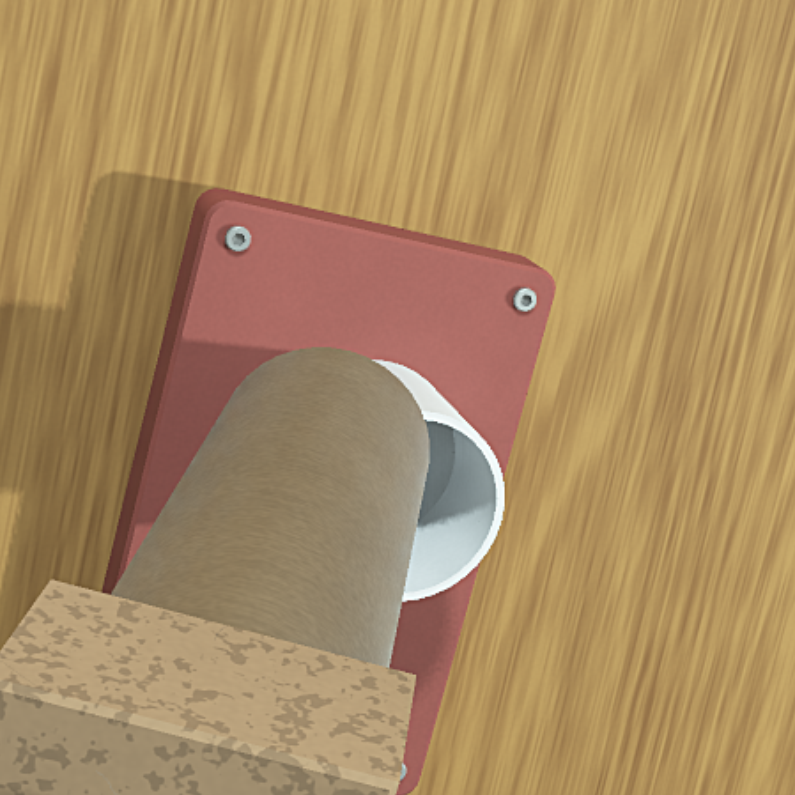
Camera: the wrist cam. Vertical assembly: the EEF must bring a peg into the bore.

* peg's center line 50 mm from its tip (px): (261, 611)
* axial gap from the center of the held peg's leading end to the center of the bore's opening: 26.5 mm
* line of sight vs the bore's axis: 25.5 degrees
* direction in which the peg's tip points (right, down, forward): [-0.01, -0.25, 0.97]
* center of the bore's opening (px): (408, 507)

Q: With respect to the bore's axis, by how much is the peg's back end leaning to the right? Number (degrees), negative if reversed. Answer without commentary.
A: -19.2

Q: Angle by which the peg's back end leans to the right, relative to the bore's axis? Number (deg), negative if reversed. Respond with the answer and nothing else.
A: -19.2
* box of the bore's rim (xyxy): [318, 419, 496, 593]
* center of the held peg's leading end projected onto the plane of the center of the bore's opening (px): (285, 390)
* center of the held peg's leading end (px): (324, 449)

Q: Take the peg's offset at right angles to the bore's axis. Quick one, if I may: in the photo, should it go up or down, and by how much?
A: Down, 20.2 mm

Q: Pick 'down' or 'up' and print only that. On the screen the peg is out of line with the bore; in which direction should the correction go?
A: down
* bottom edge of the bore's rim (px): (410, 592)
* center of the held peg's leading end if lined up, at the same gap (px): (459, 575)
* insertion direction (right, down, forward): [-0.34, -0.24, 0.91]
